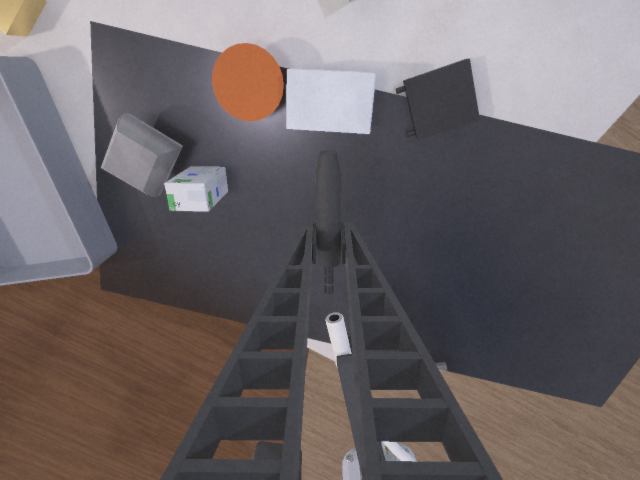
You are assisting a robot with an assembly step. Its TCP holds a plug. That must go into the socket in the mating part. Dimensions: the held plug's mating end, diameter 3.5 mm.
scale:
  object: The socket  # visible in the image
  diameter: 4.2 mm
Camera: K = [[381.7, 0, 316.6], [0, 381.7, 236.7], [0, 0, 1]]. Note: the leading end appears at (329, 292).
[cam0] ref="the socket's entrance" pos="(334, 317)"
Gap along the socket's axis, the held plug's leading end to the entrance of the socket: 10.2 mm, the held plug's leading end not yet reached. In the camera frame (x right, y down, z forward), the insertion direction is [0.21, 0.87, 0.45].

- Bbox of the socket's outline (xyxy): [329, 314, 339, 321]
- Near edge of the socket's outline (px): (335, 321)
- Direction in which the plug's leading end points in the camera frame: [0.02, 0.89, 0.46]
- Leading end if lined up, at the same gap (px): (329, 297)

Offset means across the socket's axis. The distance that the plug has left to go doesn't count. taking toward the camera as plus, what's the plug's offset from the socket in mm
-2.7 mm

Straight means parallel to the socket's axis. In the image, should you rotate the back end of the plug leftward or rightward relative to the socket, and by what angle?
Leftward, 11°

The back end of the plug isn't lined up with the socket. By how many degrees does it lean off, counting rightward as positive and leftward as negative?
+11°
